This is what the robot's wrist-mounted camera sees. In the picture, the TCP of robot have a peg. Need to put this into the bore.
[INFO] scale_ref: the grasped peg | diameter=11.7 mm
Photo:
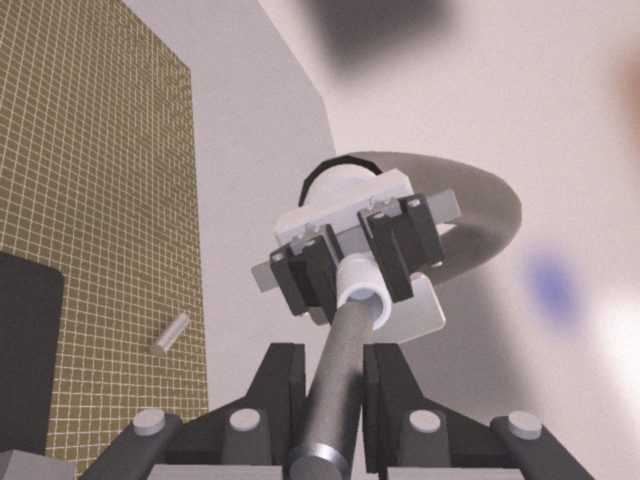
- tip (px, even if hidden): (354,317)
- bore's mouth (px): (364,308)
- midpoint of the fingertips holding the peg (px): (334,385)
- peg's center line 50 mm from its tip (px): (326,433)
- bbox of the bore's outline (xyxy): [344, 290, 383, 326]
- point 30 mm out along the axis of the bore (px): (373,359)
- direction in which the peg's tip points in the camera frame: [0.18, -0.28, 0.94]
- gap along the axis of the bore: 2 mm
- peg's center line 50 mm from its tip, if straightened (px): (367,430)
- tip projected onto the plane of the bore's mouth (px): (354,314)
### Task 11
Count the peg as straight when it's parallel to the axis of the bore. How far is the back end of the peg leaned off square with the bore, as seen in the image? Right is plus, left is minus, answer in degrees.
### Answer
-9°
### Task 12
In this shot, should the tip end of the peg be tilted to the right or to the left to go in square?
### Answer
It should be tilted to the left.
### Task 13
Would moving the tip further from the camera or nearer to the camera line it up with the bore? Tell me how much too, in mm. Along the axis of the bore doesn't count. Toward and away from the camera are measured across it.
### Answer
nearer, 1 mm
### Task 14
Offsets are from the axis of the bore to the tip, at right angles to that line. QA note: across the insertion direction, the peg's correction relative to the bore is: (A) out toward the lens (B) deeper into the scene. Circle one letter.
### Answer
A
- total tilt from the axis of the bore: 9°
